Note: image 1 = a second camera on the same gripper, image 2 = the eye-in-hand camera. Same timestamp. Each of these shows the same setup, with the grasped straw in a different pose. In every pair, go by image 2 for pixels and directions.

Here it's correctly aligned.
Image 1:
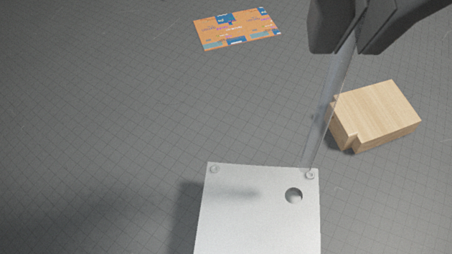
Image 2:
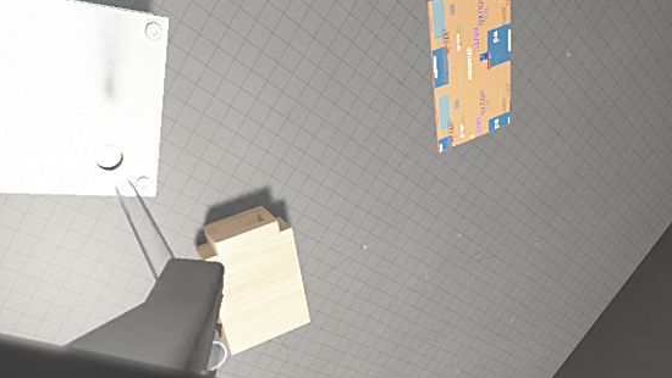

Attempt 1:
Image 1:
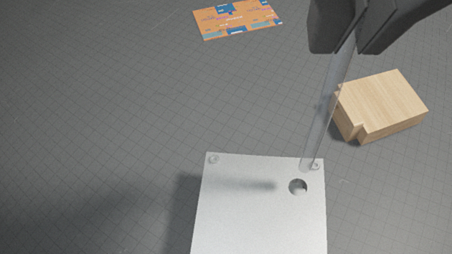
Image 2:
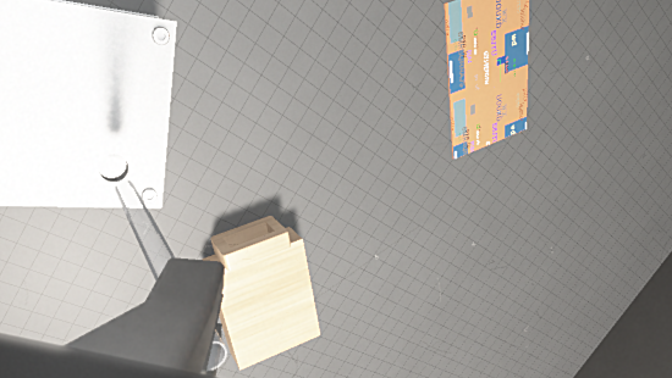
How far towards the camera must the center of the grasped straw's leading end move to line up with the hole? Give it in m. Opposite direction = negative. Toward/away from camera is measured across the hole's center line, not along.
0.000
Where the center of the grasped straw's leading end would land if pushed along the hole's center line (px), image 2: (114, 167)
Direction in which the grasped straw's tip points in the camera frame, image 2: [-0.40, -0.42, 0.81]

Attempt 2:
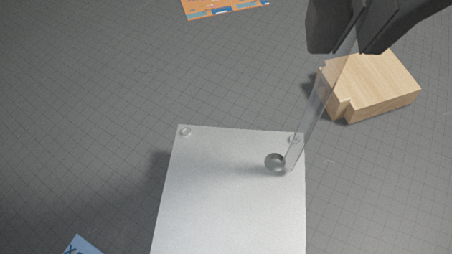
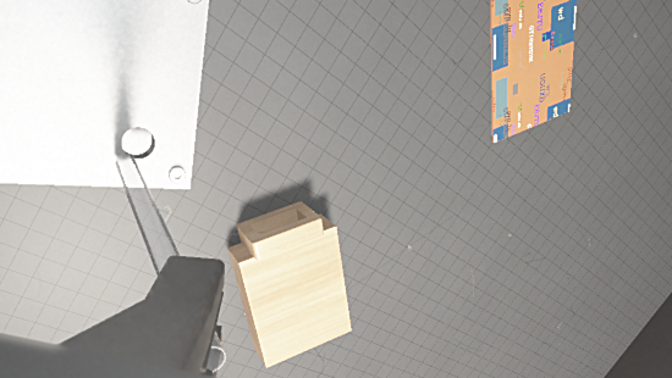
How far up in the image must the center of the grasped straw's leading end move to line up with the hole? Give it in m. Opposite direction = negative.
+0.005
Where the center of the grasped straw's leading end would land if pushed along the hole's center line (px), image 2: (123, 159)
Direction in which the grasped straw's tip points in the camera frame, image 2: [-0.38, -0.51, 0.77]

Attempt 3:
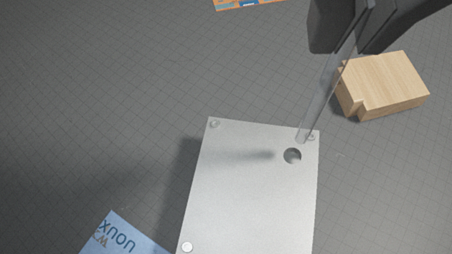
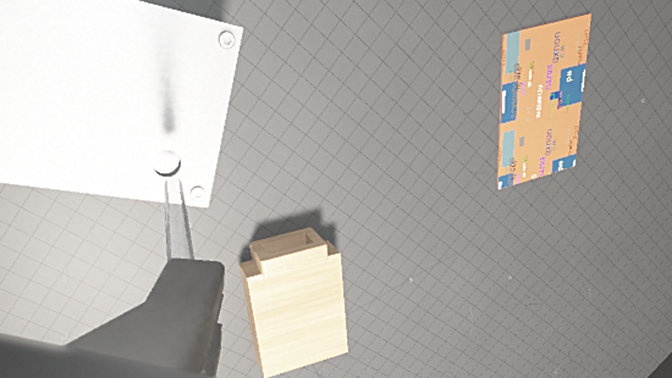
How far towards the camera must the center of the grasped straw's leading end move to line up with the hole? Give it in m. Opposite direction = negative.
+0.001
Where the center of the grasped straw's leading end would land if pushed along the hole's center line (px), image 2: (164, 166)
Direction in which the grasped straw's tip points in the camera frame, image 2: [-0.21, -0.44, 0.87]

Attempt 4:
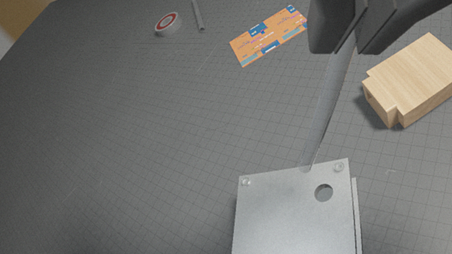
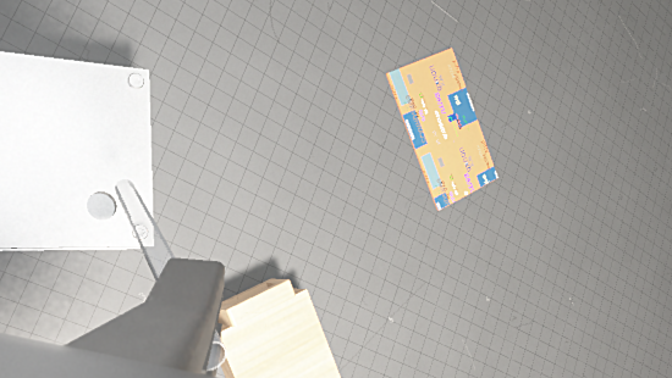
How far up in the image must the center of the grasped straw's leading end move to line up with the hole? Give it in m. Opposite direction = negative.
-0.003
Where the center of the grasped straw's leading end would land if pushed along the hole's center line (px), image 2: (113, 198)
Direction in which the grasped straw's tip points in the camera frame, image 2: [-0.40, -0.42, 0.81]

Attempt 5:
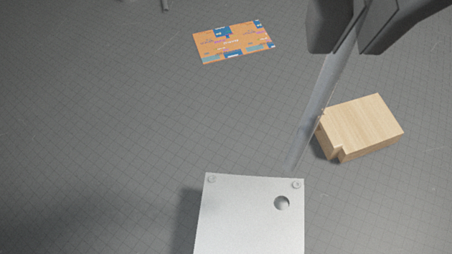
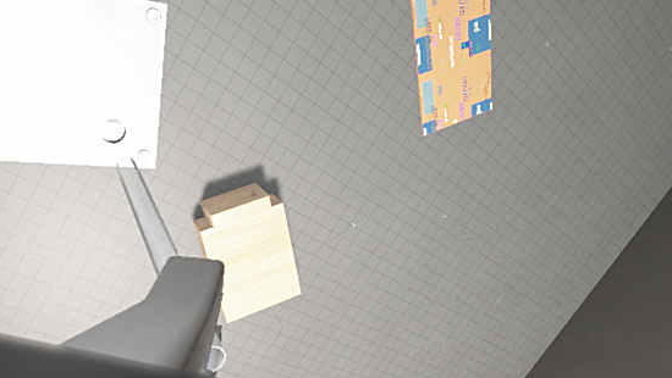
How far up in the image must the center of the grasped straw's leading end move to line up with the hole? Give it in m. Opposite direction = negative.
-0.004
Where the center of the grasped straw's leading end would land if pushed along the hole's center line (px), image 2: (103, 122)
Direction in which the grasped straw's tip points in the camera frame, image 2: [-0.38, -0.50, 0.78]
